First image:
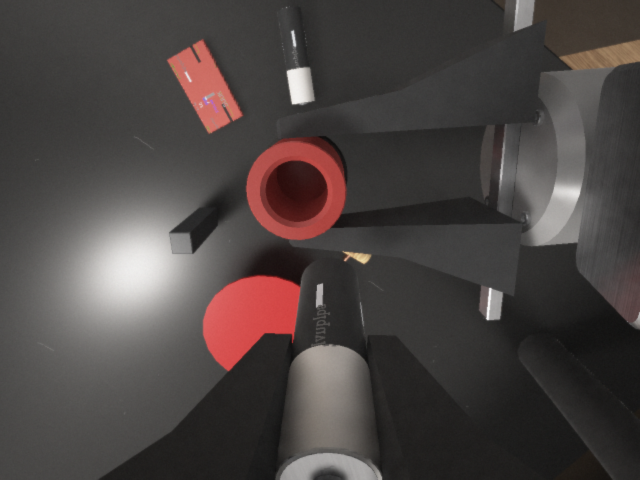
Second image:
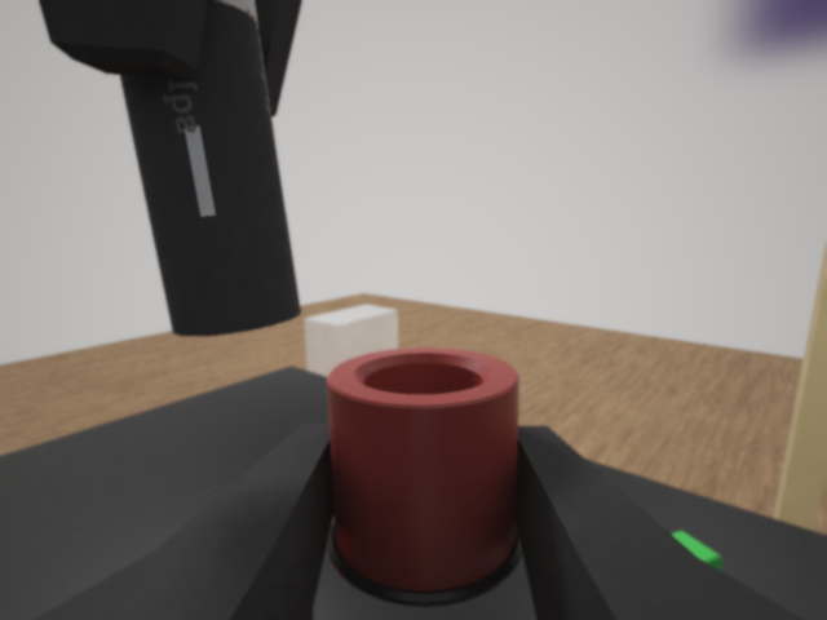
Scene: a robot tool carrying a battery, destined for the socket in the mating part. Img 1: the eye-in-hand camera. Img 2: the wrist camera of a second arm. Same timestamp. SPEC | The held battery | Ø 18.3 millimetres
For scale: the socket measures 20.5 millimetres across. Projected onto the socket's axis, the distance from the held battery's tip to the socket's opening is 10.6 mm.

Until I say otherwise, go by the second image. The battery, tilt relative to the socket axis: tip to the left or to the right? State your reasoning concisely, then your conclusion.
Tip at (239, 323)
30 mm back along its center line: (202, 111)
If it were straight, that would be at (221, 110)
The difference has a component of 19.5 px to the left
At about 7.63 px/mm, that's 19.5 / 7.63 = 2.6 mm
Its back end leans asin(2.6 / 30) = 5° that way, so its tip points to the right
Final answer: Right

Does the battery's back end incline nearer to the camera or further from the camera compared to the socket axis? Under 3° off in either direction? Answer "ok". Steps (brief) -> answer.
Tip at (239, 323)
30 mm back along its center line: (202, 111)
If it were straight, that would be at (221, 110)
The difference has a component of 1.2 px further from the camera
At about 2.39 px/mm, that's 1.2 / 2.39 = 0.5 mm
Its back end leans asin(0.5 / 30) = 1° that way, so its tip points nearer to the camera
Final answer: ok

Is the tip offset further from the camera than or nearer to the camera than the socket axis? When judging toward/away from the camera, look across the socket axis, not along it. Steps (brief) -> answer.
The second image: tip at (239, 323), socket at (422, 370)
The first image: tip at (329, 282), socket at (296, 193)
Let g be the gap along the axis, d the offset away from the second image's camera, and s the offset to the right in the second image
s ≈ -28.6 mm
In the second image it looks 7.4 mm out along the axis: 0.95 g + 0.29 d + 0.05 s = 7.4
In the first image it looks 20.6 mm across the axis (right is positive): -0.79 d - 0.61 s = 20.6
Solving: g = 10.5 mm, d = -4.0 mm
Final answer: Nearer
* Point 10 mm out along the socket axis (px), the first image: (293, 200)
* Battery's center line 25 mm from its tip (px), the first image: (329, 331)
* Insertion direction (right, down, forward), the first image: [0.03, -0.36, 0.93]
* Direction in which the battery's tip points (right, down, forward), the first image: [0.02, -0.44, 0.90]
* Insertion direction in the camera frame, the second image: [0.02, 0.98, 0.20]
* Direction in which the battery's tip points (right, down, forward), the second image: [0.10, 0.98, 0.20]
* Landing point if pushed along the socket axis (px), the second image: (245, 390)
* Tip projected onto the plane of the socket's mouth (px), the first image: (329, 268)
